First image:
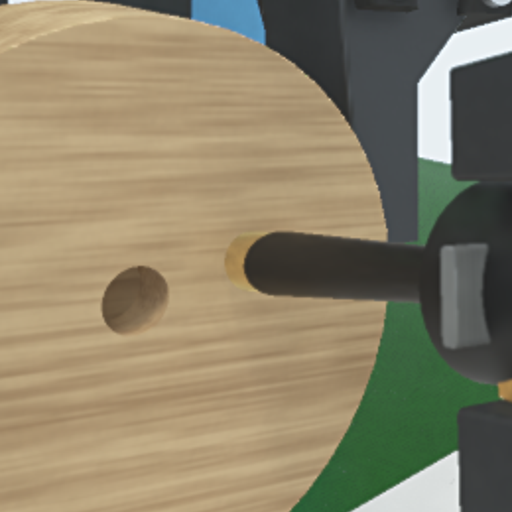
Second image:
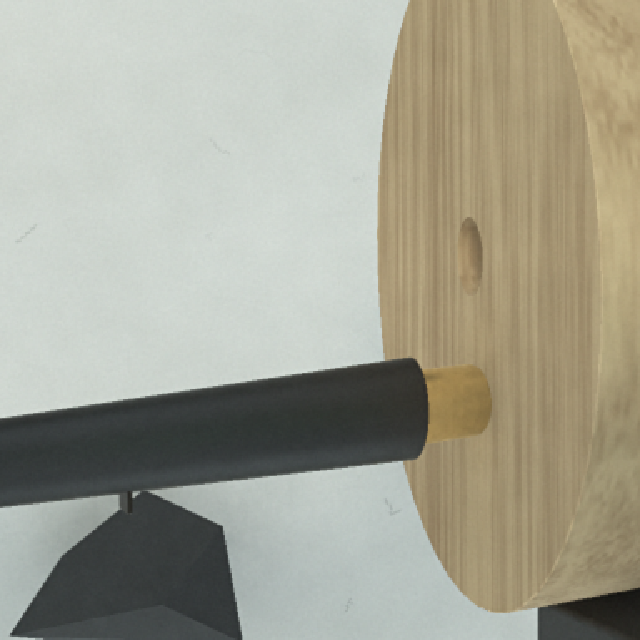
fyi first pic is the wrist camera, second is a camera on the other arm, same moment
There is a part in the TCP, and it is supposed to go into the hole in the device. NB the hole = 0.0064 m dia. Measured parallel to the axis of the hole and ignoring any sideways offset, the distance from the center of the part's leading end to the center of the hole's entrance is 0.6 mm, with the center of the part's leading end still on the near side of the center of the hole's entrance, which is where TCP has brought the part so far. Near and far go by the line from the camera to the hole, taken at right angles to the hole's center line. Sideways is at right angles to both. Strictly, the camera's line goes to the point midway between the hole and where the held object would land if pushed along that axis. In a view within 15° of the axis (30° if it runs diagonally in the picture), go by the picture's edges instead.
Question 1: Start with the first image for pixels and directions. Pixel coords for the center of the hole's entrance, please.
(135, 301)

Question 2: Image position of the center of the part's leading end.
(250, 261)

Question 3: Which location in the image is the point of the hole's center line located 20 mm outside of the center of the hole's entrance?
(255, 362)

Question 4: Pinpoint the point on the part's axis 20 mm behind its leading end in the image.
(373, 270)

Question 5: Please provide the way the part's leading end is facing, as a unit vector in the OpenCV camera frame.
[-0.69, 0.03, 0.72]

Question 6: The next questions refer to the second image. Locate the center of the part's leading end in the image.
(474, 399)

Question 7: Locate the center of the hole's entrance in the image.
(469, 256)

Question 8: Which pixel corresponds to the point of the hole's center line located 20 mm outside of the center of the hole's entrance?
(209, 268)

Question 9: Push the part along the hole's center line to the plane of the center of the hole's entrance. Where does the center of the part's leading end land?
(481, 399)

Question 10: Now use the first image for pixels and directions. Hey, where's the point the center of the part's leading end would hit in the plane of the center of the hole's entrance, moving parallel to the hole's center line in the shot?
(246, 259)

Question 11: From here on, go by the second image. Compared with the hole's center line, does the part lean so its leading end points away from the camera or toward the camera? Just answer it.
Away

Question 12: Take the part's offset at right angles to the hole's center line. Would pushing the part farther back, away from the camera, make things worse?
No

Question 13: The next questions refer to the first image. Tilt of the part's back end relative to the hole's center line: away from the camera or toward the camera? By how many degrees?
6° toward

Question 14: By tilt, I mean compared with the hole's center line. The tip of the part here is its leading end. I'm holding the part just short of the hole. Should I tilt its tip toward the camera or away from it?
Toward the camera.
